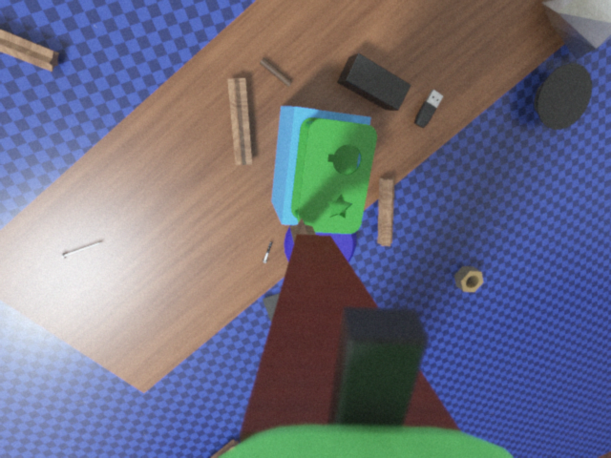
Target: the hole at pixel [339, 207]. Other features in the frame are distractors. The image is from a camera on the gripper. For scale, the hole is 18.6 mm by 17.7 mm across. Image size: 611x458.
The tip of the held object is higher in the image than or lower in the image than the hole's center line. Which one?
Lower
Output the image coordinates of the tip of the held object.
[300, 229]
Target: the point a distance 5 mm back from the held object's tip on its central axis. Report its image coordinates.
[301, 231]
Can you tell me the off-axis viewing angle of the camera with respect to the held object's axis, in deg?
18°
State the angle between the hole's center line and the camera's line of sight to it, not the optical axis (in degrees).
24°
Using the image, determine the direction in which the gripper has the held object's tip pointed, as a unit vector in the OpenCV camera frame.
[-0.11, -0.29, 0.95]
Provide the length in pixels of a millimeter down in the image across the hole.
1.4
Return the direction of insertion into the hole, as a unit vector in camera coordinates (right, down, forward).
[-0.20, -0.33, 0.92]
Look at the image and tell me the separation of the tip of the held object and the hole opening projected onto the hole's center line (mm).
11 mm
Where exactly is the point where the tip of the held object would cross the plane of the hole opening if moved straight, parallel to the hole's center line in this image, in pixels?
[297, 224]
